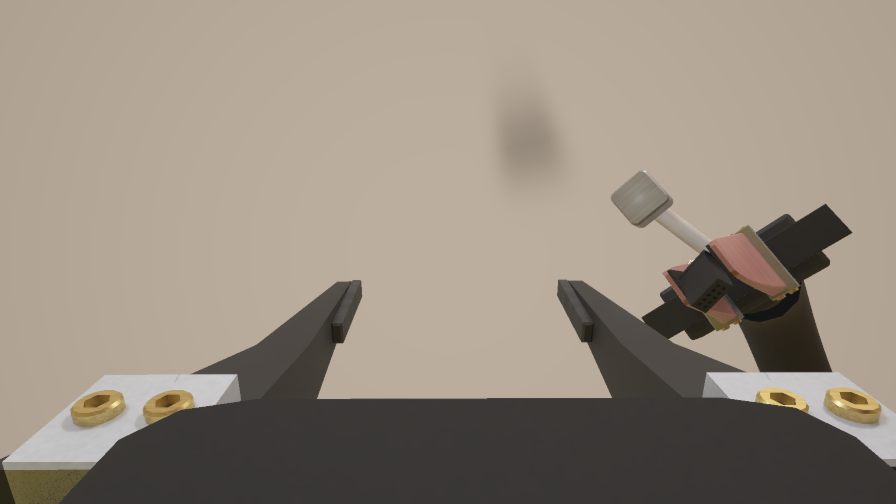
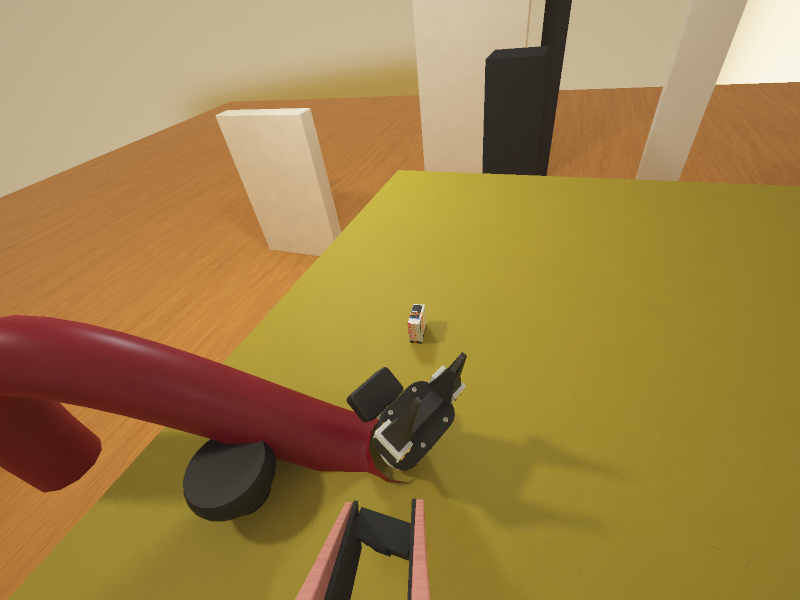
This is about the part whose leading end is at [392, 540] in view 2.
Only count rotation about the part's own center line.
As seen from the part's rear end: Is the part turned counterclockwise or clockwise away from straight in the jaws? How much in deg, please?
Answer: 18° clockwise

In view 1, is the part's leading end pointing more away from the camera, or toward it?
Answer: Toward
